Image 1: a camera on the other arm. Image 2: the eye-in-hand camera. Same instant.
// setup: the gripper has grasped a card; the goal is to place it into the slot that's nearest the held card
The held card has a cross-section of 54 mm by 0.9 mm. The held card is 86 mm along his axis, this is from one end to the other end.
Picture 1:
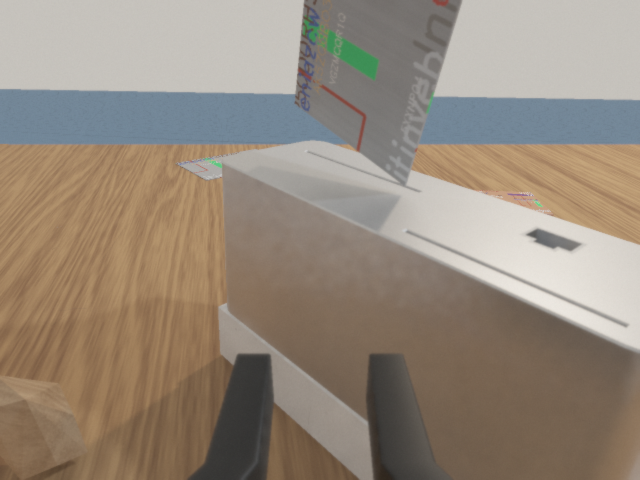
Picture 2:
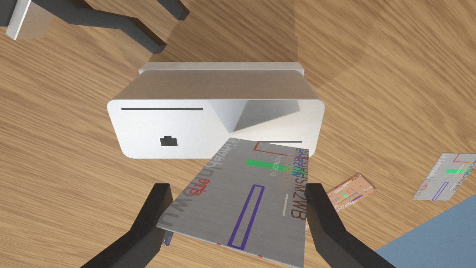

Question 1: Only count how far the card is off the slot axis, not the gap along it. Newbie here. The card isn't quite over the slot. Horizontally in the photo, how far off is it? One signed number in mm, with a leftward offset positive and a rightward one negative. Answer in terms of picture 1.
+4.6 mm
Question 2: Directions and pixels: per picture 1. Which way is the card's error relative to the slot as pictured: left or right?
Left
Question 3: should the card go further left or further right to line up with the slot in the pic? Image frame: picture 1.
further right
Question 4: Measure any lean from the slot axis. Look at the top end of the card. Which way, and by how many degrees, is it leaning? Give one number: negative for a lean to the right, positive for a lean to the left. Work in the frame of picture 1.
-5.7°
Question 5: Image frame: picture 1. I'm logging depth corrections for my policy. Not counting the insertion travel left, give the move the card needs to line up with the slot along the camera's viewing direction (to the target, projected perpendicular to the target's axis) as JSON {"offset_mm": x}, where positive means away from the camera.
{"offset_mm": 4.2}
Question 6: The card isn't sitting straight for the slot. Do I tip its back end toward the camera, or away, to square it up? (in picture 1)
Away
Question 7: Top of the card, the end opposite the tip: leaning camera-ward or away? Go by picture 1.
Camera-ward
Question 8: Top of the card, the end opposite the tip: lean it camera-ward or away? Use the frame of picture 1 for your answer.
Away
